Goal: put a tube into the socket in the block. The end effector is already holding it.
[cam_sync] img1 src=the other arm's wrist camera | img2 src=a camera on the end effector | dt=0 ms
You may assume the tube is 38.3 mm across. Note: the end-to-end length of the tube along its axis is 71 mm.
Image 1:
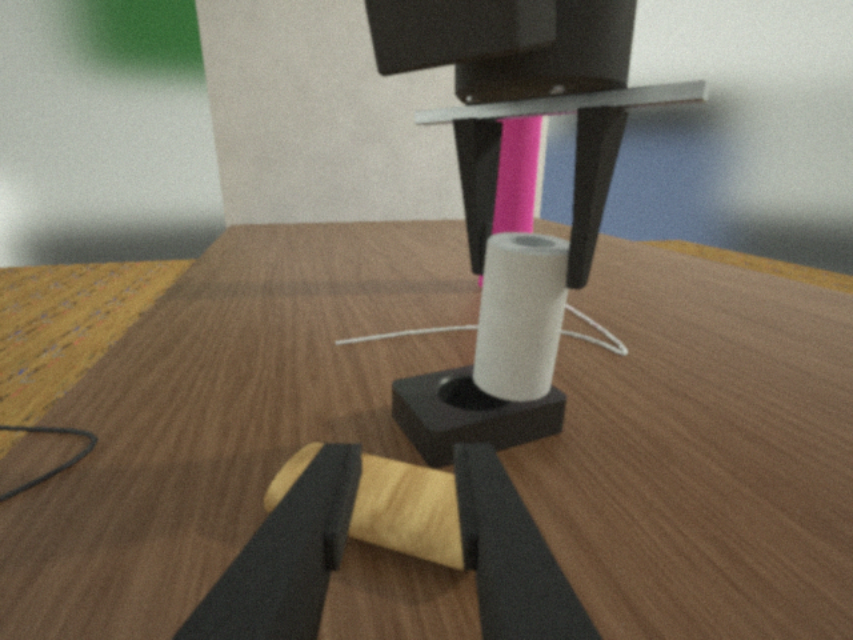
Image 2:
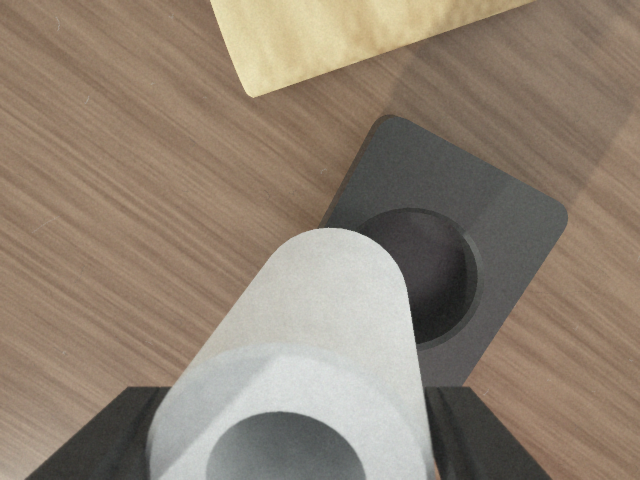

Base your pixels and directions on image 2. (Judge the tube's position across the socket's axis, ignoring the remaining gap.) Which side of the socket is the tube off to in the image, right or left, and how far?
Left, 20.6 mm
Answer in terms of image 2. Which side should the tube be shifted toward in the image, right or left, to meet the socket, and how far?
Right, 20.6 mm
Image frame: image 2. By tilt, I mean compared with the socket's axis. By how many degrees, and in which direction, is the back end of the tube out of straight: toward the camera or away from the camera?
2°, toward the camera
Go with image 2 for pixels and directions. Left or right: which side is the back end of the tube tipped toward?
Left
